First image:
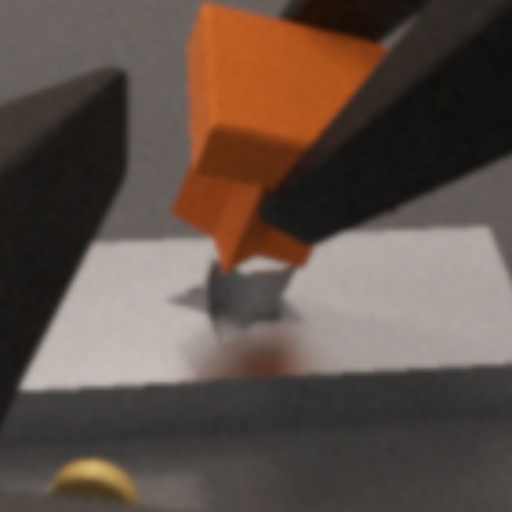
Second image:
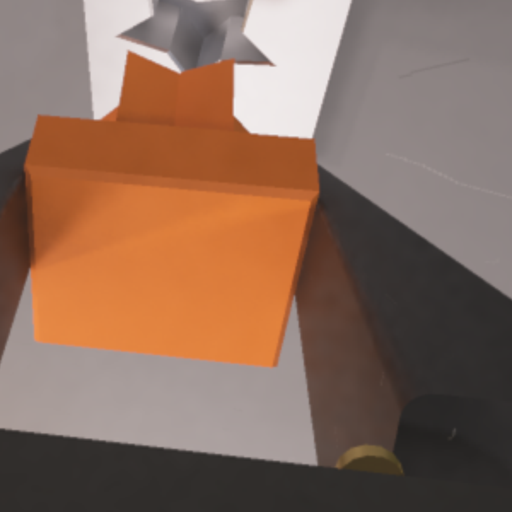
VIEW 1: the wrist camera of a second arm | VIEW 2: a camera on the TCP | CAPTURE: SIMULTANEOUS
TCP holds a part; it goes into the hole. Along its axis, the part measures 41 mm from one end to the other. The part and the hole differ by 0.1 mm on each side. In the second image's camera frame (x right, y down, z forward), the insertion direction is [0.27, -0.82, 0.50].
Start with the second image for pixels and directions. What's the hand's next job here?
Swing the part's rear end 6° left and 18° farther from the camera, pivoting on its leading end. Then slide it straight in.
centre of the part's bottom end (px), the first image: x=242, y=229
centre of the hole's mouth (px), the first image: x=241, y=296
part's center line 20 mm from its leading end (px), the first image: x=273, y=159
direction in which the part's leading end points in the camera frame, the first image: [-0.34, 0.77, 0.54]
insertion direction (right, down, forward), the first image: [-0.04, 0.88, 0.48]
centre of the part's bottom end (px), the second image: x=176, y=108
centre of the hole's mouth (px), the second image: x=195, y=34
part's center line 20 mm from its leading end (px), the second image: x=169, y=184
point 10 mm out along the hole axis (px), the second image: x=184, y=75
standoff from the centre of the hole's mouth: 18 mm
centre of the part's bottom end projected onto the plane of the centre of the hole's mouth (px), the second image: x=196, y=34
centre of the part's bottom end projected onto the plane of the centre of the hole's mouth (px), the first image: x=241, y=296
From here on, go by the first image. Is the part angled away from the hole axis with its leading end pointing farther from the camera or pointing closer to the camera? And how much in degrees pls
7° farther
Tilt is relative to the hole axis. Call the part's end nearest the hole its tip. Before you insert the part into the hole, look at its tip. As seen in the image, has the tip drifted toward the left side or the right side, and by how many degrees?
The left side, 17 degrees
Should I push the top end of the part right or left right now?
Left
